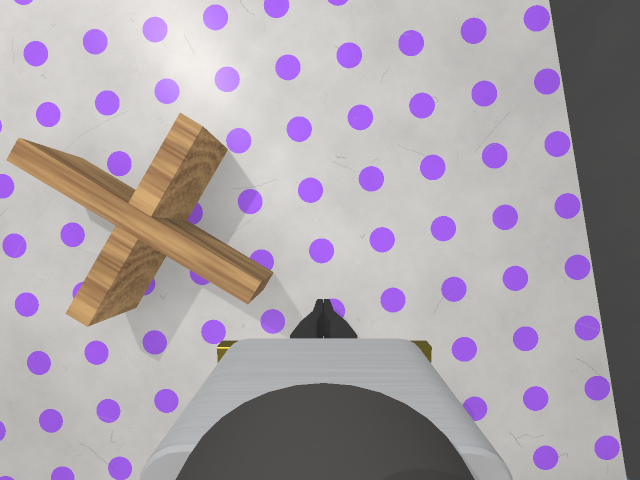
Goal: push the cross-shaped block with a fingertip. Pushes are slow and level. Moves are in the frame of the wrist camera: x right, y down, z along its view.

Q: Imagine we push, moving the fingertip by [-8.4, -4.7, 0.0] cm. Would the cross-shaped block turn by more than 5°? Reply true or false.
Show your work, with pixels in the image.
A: The push goes from [323, 314] to [202, 246].
In the image, it goes mostly left.
The center of mass is at [155, 222]. Projected to the push's height, it's at [164, 223].
The push's line passes through the center of mass.
Pushing left, through the center of mass, slides it with almost no turn.
Answer: false
